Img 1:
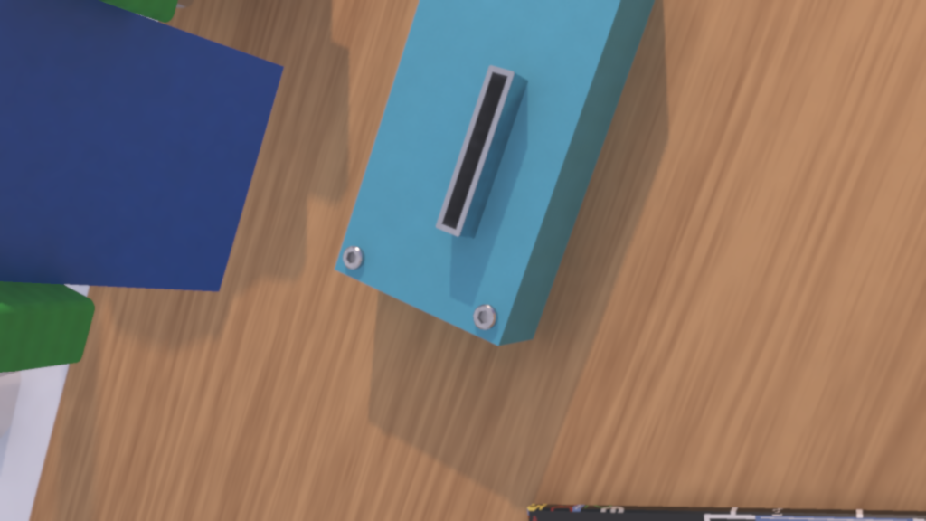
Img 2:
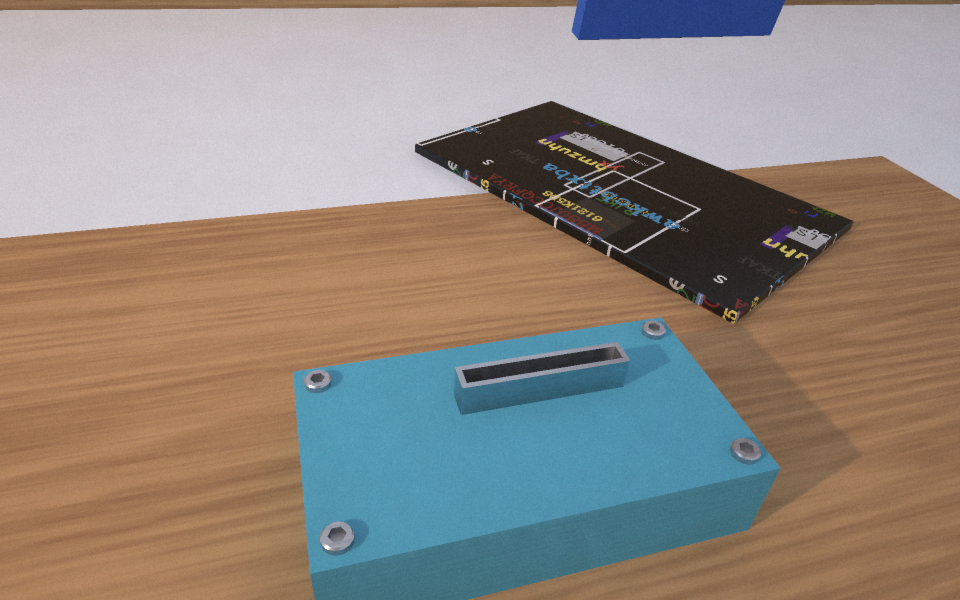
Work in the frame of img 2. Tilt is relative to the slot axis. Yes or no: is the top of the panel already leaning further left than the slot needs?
no

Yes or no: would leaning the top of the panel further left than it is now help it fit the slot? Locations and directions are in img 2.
yes

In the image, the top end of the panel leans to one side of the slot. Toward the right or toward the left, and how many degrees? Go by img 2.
Toward the right, 5°

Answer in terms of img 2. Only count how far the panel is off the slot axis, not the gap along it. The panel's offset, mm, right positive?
12.8 mm

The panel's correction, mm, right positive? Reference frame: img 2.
-12.8 mm

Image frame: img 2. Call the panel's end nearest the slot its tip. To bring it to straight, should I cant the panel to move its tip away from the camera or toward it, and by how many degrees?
Tip toward the camera, 8°

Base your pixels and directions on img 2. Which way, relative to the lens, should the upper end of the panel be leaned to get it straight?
Away from the lens

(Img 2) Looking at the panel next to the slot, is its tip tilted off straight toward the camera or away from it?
Its tip is tilted off away from the camera.

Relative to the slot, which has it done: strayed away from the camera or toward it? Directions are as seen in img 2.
away

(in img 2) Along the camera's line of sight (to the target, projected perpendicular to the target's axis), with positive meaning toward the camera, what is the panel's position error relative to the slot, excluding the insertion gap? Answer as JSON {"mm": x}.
{"mm": -8.5}
